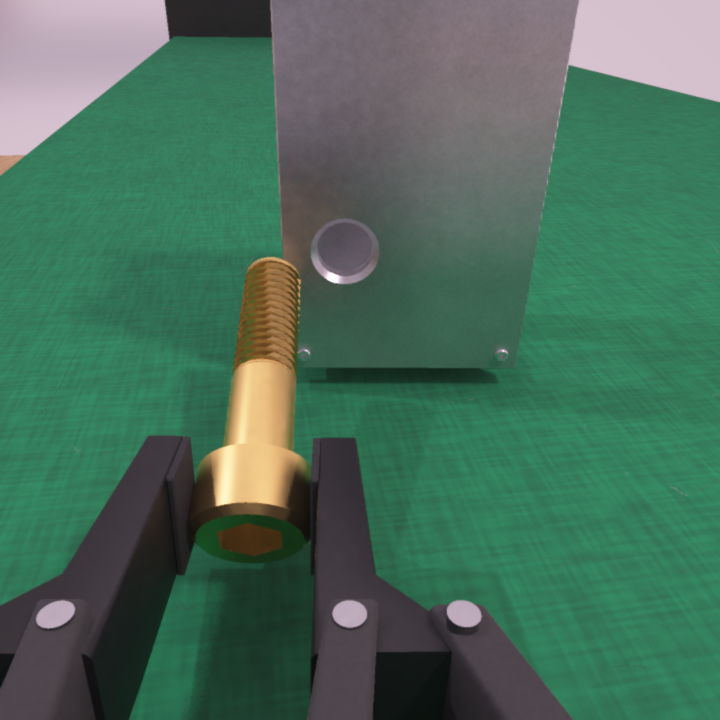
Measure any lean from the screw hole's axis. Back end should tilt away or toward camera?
toward
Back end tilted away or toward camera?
away
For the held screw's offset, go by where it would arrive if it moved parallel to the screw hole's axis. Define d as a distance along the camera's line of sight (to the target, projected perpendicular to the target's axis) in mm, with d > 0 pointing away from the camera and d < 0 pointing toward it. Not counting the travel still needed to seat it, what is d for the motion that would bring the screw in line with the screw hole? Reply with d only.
-9
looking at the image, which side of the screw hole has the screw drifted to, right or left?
left
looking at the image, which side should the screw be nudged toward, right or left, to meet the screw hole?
right
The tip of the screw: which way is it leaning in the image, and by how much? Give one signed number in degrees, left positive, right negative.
2.7°
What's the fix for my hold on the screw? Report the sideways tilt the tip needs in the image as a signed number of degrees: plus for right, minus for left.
2.7°
